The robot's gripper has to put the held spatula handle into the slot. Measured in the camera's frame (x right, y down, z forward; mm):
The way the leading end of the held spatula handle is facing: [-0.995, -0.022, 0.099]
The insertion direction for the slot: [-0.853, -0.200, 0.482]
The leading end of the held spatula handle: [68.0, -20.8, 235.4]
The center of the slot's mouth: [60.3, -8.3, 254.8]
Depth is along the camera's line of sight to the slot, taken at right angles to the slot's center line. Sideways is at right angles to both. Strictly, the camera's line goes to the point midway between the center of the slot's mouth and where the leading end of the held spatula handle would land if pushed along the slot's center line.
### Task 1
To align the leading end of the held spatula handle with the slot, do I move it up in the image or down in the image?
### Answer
down
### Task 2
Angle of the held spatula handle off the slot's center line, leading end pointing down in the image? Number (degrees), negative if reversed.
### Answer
9
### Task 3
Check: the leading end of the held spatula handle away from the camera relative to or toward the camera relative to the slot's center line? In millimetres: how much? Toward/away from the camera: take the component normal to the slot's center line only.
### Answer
toward, 13.0 mm
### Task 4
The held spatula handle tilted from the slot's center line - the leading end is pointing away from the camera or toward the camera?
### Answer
toward
